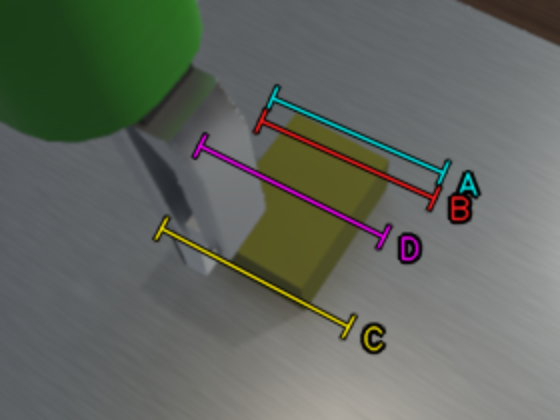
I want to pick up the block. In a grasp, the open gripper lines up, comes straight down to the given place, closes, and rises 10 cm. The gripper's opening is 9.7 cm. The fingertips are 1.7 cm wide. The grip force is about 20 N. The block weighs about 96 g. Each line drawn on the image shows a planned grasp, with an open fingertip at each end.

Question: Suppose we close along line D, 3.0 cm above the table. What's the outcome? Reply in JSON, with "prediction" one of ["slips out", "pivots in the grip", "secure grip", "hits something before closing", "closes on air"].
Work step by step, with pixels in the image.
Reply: Open fingertips: [200, 145] and [383, 236]
Way in: clear.
Between the pads: nothing. They close 0.3 cm short of it.
Answer: {"prediction": "closes on air"}
